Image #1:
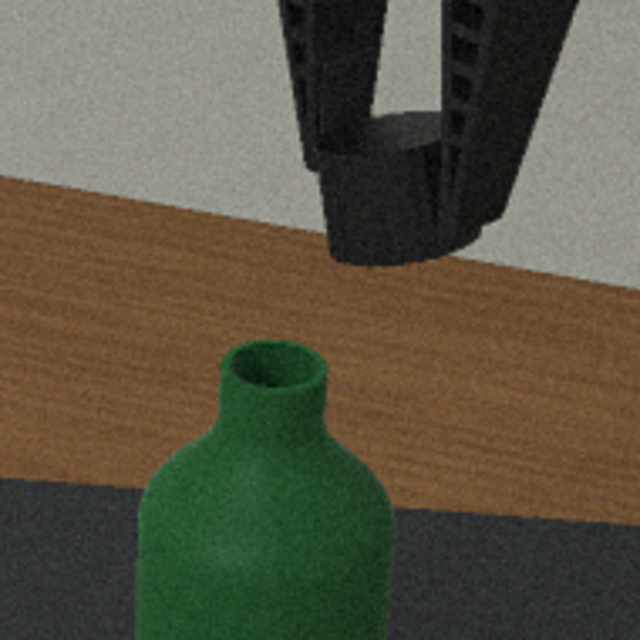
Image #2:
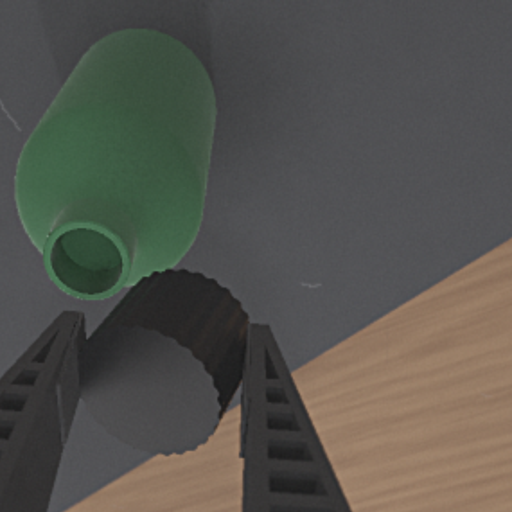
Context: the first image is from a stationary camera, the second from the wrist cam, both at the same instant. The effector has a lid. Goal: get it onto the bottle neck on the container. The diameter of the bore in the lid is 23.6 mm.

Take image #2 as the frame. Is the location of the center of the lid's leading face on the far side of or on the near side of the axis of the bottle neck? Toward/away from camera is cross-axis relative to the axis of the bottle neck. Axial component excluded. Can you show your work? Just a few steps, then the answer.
Image #2: leading end at (187, 333), bottle neck at (86, 262)
Image #1: leading end at (405, 242), bottle neck at (274, 364)
Let g be the gap along the axis, d the offset away from image #2's camera, and s the offset to the right in image #2
s ≈ 26.1 mm
In image #2 it looks 5.8 mm out along the axis: 0.5 g + 0.86 d - 0.11 s = 5.8
In image #1 it looks 25.2 mm out along the axis: 0.86 g - 0.27 d - 0.43 s = 25.2
Solving: g = 38.5 mm, d = -12.3 mm
Answer: near side
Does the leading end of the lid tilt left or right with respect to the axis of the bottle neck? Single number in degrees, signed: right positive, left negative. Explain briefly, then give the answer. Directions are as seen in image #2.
Leading end at (187, 333)
20 mm back along its center line: (150, 386)
If it were straight, that would be at (179, 390)
The difference has a component of 28.3 px left
At about 5.27 px/mm, that's 28.3 / 5.27 = 5.4 mm
Its back end leans asin(5.4 / 20) = 16° that way, so its leading end points right
Answer: +16
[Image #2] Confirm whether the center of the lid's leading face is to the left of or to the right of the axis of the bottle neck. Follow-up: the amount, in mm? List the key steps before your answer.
Leading end at (187, 333), bottle neck at (86, 262)
Gap along the axis ≈ 38.4 mm
Pushed straight on, it lands at (198, 248)
Its miss has a component of 105.3 px right
Scale that way ≈ 4.03 px/mm
Offset = 105.3 / 4.03 = 26.1 mm
Answer: right, 26.1 mm
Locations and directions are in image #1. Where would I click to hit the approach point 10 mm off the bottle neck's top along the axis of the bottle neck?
(276, 323)
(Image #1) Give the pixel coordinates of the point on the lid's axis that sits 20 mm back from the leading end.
(391, 145)
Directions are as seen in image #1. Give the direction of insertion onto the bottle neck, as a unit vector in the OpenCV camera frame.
[0.04, 0.85, 0.53]
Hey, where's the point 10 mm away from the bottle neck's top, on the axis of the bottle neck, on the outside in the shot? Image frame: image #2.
(79, 281)
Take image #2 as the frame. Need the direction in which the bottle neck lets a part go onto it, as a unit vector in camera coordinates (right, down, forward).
[0.06, -0.64, 0.76]
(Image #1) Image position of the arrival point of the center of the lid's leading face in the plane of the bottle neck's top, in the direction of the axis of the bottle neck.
(392, 409)
